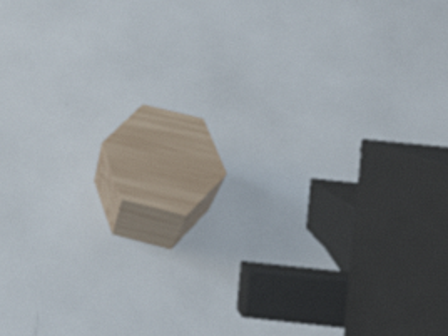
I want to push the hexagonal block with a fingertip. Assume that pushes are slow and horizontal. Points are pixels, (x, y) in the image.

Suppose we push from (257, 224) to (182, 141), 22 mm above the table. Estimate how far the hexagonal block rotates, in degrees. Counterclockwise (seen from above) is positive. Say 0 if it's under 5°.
42
